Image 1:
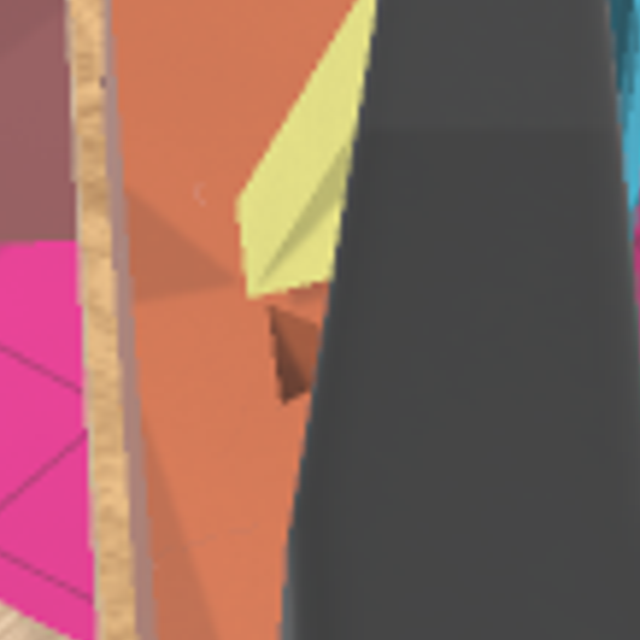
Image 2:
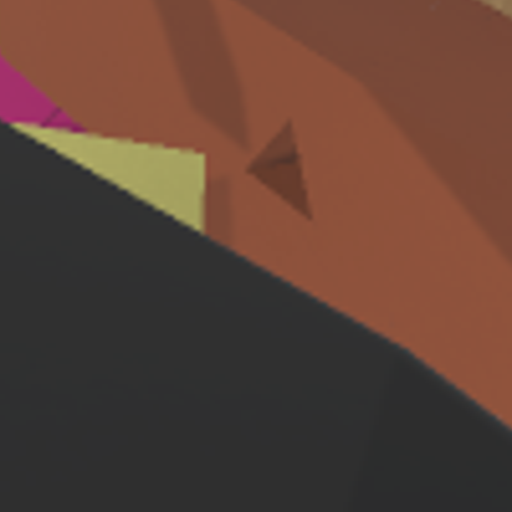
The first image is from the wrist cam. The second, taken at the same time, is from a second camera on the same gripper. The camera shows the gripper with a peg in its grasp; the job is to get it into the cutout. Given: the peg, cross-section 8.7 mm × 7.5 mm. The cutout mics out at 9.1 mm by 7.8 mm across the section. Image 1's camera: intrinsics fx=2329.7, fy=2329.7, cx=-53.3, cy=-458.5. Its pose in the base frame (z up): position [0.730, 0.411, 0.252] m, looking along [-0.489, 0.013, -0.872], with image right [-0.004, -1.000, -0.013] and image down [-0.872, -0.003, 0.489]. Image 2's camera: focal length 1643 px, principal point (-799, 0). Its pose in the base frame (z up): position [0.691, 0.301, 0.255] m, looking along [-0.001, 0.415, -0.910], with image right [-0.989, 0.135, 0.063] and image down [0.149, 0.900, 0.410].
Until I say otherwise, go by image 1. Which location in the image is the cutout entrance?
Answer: (311, 353)

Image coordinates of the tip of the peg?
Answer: (275, 257)

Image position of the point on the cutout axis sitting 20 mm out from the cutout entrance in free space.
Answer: (331, 142)

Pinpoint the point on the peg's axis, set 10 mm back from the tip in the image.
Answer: (335, 160)

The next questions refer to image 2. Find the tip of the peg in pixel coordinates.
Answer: (180, 202)

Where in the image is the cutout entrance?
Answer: (282, 170)

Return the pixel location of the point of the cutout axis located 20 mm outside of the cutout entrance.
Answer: (56, 205)

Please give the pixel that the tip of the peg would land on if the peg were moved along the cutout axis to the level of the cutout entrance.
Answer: (267, 189)

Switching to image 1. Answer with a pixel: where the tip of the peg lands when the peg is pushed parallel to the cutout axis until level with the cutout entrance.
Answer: (268, 336)

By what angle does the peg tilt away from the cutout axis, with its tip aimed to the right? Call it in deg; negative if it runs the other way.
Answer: -20

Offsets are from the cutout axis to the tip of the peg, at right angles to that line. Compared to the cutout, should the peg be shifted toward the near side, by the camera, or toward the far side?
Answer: Toward the near side, 0.9 mm.

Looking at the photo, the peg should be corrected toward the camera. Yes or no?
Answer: Yes

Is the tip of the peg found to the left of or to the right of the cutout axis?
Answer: left

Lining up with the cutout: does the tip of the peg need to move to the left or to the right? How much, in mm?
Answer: right, 3.0 mm
